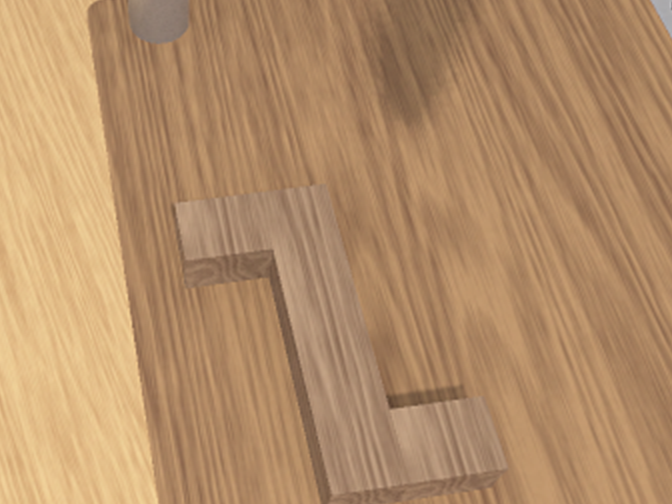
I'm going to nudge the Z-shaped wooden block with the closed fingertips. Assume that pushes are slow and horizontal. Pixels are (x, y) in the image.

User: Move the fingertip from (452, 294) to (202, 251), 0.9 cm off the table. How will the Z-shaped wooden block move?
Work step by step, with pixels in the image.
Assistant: In the image, it goes mostly left.
The center of mass is at (324, 338).
The push's line passes above the center of mass.
Pushing left, above the center of mass, turns it counterclockwise.
Answer: It slides, and turns counterclockwise by about 35° (seen from above).
